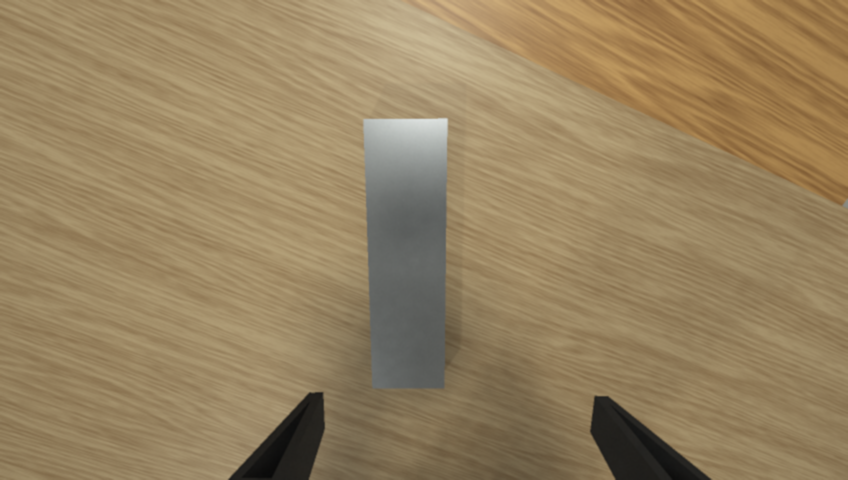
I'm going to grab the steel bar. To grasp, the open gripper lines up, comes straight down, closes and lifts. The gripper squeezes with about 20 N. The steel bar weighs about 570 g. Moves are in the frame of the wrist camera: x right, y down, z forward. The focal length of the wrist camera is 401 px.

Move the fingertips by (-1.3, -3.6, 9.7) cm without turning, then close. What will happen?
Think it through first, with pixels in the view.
Open fingertips: (346, 253) and (482, 255)
Their height above the table: 0.8 cm
Way in: clear.
The fingers overlap it by 0.7 cm from their tips.
Width at the pads: 3.6 cm
Once gripped, the pads press on it head-on.
Weight: about 570 g
Center of mass: (407, 259), 0.3 cm horizontally from the middle of where it's gripped
The pads can hold that.
Answer: It's held firmly, and lifts cleanly.

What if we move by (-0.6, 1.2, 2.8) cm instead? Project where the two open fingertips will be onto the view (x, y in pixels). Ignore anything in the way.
(327, 412) and (537, 415)

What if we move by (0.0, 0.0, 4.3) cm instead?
(354, 359) and (541, 361)

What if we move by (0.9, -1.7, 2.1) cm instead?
(372, 325) and (593, 329)
